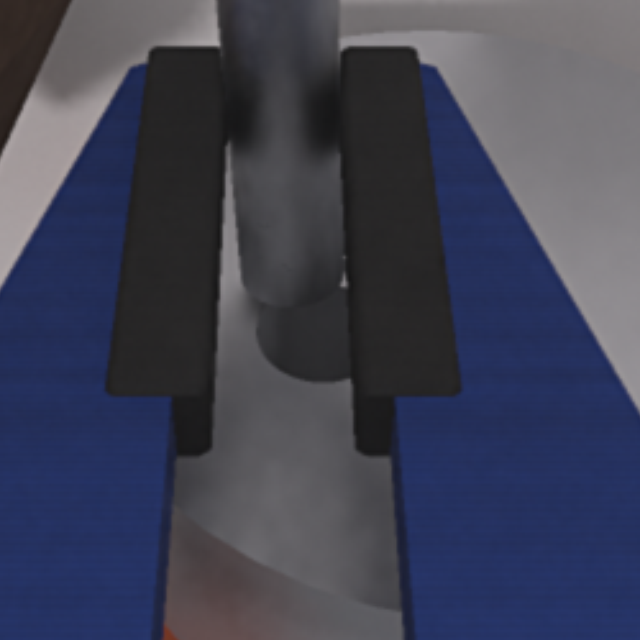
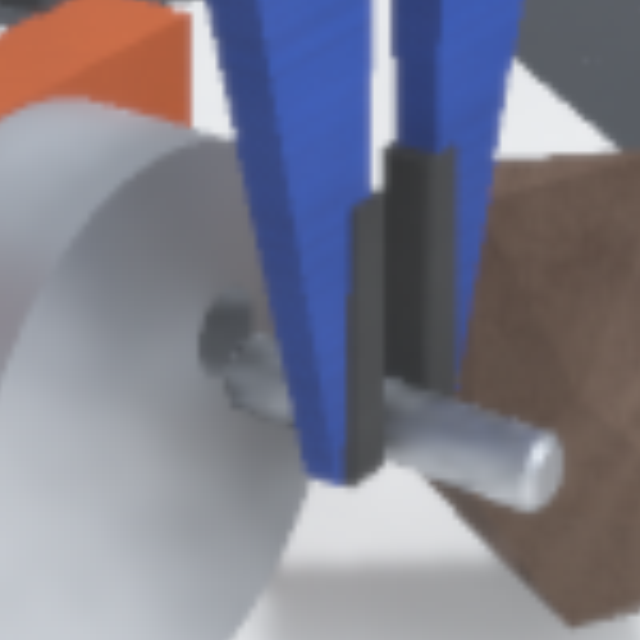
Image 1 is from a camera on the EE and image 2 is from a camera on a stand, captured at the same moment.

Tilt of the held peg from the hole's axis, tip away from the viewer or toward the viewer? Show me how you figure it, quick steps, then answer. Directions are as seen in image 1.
If it were straight, the held peg would be seen about 43° from end-on
It's seen about 47° from end-on
Its tail end leans 47 - 43 = 4° away from the viewer, so its tip points toward the viewer
So: toward
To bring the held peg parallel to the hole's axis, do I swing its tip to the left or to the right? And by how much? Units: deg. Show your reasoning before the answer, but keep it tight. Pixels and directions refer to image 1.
Tip at (293, 279)
20 mm back along its center line: (282, 95)
If it were straight, that would be at (294, 104)
The difference has a component of 12.1 px to the left
At about 12.6 px/mm, that's 12.1 / 12.6 = 1.0 mm
Its tail end leans asin(1.0 / 20) = 3° that way, so its tip points to the right
So: left, 3°
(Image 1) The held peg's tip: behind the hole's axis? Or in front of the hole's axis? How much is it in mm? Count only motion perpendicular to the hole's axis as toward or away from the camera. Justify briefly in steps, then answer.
Image 1: tip at (293, 279), hole at (321, 331)
Image 2: tip at (241, 369), hole at (226, 332)
Let g be the gap along the axis, d the offset away from image 1's camera, and s the offset to the right in image 1
s ≈ -2.6 mm
In image 1 it looks 4.5 mm out along the axis: 0.66 g + 0.75 d + 0.01 s = 4.5
In image 2 it looks 3.6 mm across the axis (down is positive): 0.87 d + 0.5 s = 3.6
Solving: g = 0.5 mm, d = 5.6 mm
So: behind, 5.6 mm
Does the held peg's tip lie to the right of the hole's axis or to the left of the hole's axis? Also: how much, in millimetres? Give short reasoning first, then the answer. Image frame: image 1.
Tip at (293, 279), hole at (321, 331)
Gap along the axis ≈ 0.4 mm
Pushed straight in, it lands at (293, 282)
Its miss has a component of 29.2 px to the left
Scale that way ≈ 11.42 px/mm
Offset = 29.2 / 11.42 = 2.6 mm
So: left, 2.6 mm
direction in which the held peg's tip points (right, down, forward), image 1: [0.05, 0.79, 0.61]
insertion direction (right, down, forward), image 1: [0.00, 0.76, 0.66]
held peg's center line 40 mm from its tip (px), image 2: (544, 473)
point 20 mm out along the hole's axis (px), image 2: (371, 376)
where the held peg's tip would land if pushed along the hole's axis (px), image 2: (238, 368)
